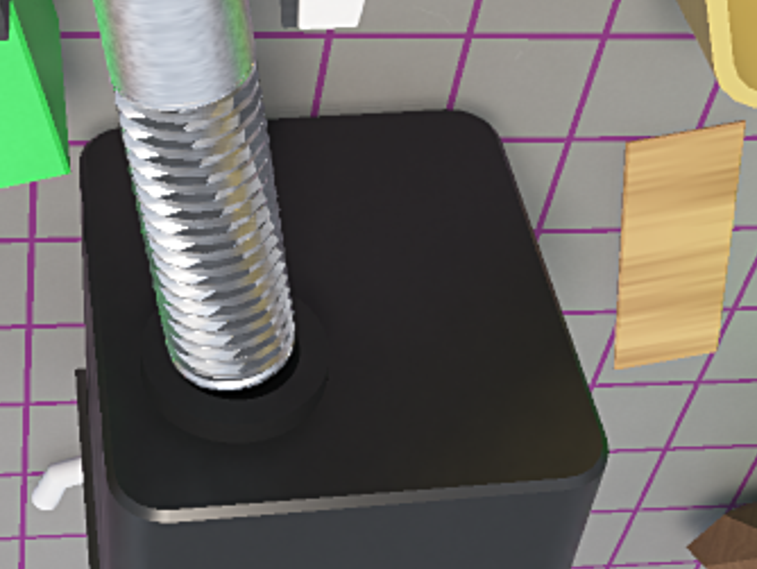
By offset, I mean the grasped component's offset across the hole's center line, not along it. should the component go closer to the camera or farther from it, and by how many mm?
farther from the camera, 7.0 mm
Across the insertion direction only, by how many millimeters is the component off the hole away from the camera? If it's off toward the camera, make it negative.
-7.0 mm
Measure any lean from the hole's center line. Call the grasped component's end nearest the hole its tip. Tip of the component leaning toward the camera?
Yes
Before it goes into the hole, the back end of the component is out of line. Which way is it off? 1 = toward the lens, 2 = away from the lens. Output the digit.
2
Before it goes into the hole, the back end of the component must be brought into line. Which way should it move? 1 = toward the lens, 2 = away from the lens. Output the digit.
1
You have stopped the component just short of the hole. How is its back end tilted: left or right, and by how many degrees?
Left, 9°
